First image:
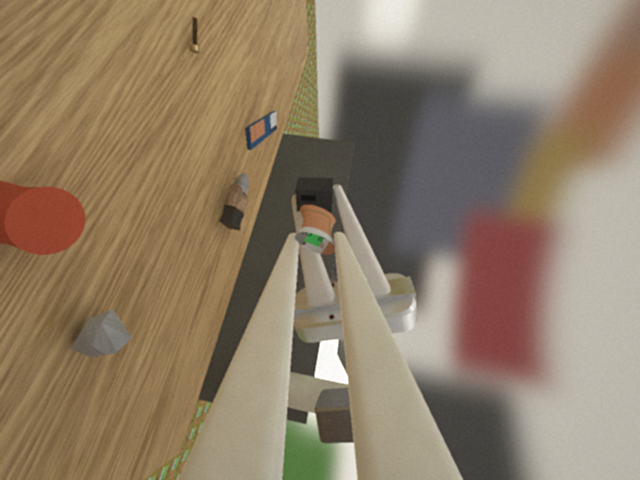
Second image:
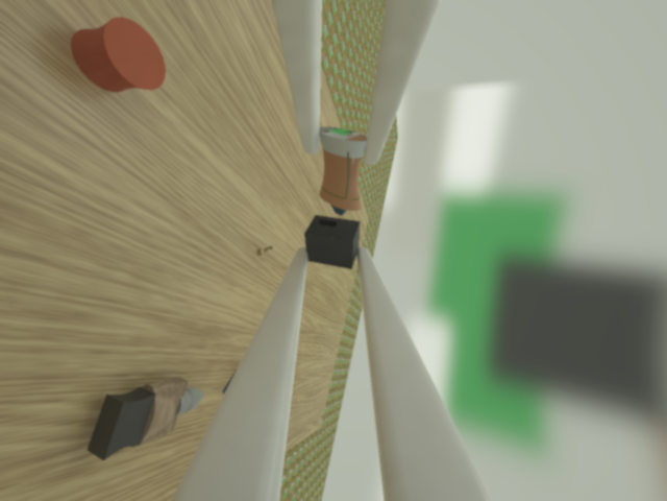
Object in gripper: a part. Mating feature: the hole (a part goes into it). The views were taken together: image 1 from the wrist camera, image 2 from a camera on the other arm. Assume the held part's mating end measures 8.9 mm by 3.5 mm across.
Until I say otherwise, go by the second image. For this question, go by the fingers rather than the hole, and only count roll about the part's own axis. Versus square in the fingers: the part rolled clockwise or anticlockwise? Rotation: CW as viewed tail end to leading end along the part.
clockwise

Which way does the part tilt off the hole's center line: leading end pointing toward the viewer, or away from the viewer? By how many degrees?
toward, 2°

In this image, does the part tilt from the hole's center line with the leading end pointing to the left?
yes

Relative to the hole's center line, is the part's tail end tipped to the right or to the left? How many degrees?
right, 2°

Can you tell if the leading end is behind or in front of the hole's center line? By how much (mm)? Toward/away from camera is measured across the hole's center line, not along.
in front, 5.2 mm

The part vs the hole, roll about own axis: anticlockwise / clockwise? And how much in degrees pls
clockwise, 27°

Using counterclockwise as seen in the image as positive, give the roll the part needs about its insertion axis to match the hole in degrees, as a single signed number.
27

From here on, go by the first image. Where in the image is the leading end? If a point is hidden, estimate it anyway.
(318, 209)

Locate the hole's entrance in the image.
(308, 198)

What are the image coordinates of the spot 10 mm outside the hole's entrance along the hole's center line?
(306, 206)

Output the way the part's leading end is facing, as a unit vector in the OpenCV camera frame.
[0.03, -0.60, 0.80]

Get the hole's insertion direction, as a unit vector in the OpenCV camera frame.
[0.06, -0.63, 0.78]

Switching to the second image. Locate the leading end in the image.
(339, 213)

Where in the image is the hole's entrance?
(327, 223)

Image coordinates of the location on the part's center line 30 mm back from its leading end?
(341, 150)

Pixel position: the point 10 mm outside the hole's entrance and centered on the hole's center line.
(326, 206)

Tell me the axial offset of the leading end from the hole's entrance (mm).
9.0 mm

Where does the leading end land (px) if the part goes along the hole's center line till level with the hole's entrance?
(339, 228)

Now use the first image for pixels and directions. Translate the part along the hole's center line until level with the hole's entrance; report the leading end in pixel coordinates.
(319, 202)
